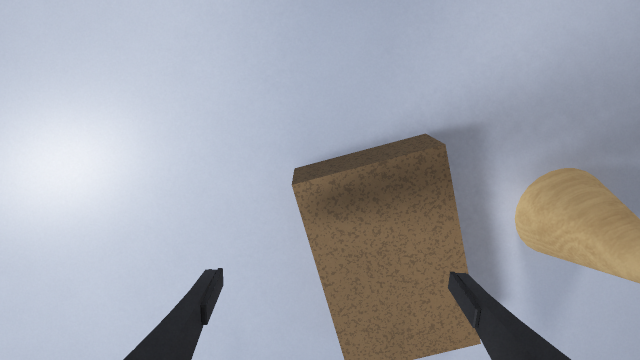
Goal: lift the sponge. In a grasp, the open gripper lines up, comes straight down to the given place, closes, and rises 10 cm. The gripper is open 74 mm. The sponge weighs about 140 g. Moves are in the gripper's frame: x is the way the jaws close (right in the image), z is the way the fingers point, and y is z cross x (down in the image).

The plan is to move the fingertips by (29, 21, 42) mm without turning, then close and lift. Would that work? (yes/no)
yes
